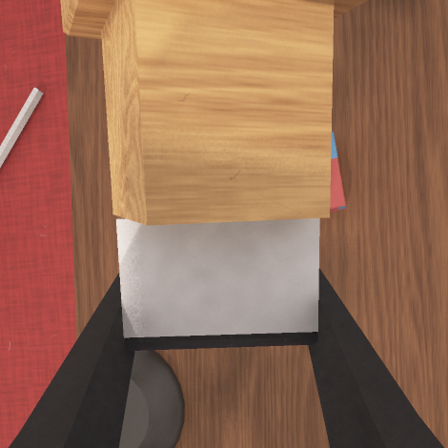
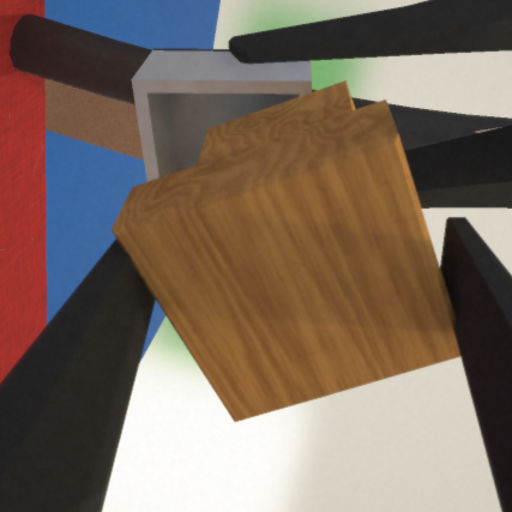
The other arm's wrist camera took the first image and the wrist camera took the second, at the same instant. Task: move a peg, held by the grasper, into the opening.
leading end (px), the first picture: (212, 215)
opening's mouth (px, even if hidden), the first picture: (219, 212)
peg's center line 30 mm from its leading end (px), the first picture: (208, 63)
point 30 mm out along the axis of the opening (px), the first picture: (216, 83)
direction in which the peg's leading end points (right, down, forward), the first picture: [0.01, 0.98, 0.20]
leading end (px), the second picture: (302, 167)
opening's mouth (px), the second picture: (228, 162)
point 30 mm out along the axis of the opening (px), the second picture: (215, 221)
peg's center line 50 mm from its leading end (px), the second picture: (304, 281)
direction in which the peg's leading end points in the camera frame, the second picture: [-0.07, -0.53, 0.84]
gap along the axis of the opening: 0.2 mm
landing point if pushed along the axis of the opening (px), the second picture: (302, 167)
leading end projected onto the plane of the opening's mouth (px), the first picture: (212, 216)

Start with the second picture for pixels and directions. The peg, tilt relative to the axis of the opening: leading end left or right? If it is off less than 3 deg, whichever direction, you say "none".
none

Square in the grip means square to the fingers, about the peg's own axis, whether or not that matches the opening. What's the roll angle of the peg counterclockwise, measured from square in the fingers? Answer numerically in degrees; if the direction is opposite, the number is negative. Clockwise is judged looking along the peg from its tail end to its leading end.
+20

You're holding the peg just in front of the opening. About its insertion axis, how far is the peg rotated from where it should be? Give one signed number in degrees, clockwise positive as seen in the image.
-20°

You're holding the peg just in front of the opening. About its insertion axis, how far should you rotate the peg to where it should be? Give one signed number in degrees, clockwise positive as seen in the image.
+20°

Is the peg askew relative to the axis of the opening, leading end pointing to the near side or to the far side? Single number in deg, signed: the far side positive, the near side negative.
0

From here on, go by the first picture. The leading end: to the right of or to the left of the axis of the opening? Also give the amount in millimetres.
left, 1.5 mm

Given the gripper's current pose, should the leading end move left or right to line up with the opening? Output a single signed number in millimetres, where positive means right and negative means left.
+1.5
